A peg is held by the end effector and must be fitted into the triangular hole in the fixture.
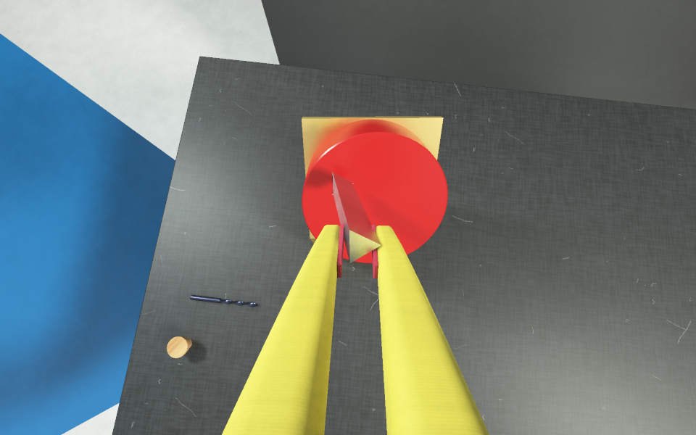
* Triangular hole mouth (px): x=339, y=183
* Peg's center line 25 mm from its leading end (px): x=343, y=195
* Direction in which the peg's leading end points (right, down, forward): [-0.11, -0.37, 0.92]
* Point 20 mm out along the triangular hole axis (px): x=339, y=197
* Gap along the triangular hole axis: 8.3 mm
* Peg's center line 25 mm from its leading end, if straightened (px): x=339, y=201
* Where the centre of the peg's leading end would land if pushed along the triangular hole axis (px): x=339, y=177
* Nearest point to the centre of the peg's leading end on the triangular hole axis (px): x=339, y=189
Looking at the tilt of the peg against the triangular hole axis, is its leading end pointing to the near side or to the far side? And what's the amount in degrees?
7.4° to the far side
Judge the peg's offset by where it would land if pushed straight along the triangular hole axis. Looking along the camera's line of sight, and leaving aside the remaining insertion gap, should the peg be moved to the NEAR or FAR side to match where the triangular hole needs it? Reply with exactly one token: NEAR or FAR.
FAR
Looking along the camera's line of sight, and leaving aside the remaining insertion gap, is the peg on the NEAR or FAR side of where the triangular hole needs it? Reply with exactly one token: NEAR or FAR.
NEAR
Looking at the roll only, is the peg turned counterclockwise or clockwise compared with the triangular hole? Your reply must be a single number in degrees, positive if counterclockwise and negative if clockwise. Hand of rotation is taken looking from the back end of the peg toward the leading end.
0.0
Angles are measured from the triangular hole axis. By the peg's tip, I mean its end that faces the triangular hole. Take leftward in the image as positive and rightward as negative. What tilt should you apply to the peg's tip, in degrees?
-5.1°
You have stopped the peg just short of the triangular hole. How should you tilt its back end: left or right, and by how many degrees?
Left, 5.1°
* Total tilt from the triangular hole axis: 9.0°
